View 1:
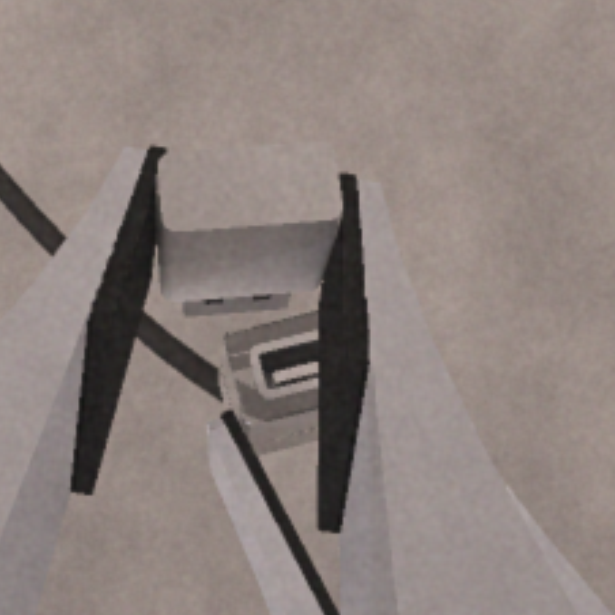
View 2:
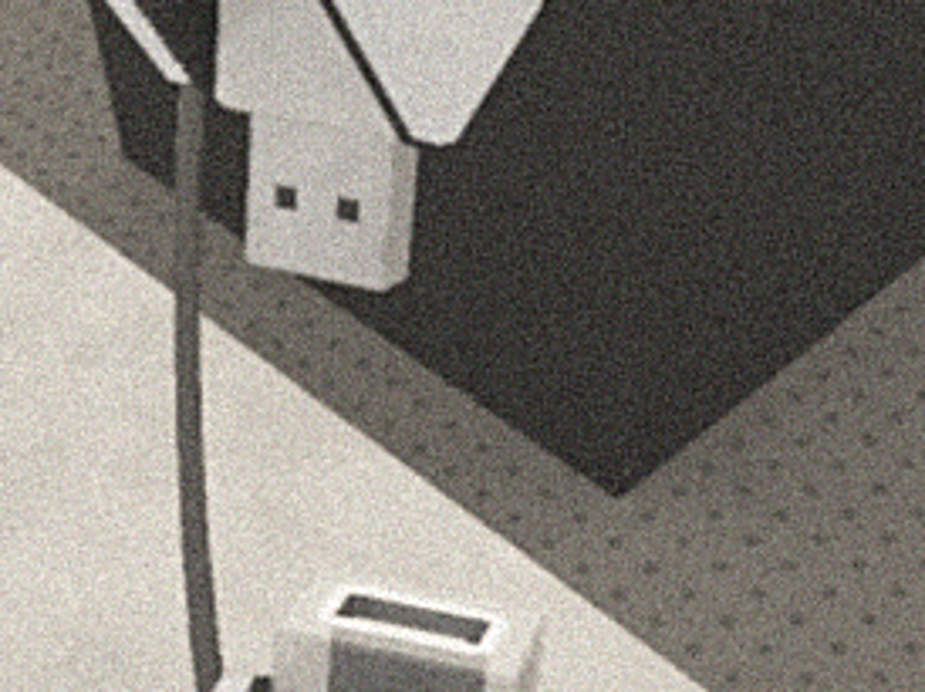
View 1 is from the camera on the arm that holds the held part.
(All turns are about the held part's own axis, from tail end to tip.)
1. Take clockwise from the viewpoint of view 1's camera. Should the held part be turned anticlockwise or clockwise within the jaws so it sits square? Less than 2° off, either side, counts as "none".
clockwise

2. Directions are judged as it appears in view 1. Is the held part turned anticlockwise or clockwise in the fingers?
anticlockwise

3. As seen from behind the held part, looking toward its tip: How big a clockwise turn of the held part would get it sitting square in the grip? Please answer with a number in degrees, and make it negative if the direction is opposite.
+13
